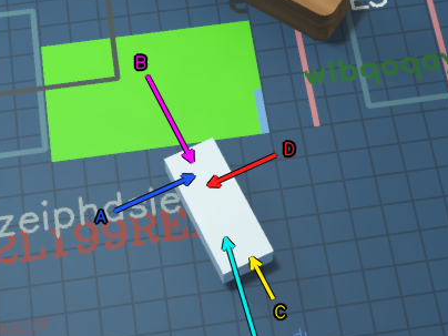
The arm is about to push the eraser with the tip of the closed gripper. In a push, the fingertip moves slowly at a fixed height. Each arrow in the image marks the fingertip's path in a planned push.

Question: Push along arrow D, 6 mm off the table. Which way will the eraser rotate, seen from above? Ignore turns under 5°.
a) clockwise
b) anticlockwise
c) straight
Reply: b
